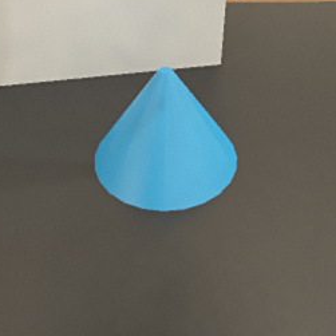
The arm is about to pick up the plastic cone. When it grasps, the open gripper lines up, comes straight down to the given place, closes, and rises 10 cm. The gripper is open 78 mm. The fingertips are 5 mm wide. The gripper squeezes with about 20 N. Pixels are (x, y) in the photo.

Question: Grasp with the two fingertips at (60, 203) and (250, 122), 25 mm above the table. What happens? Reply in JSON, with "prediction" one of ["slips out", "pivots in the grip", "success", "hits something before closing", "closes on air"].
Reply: {"prediction": "closes on air"}
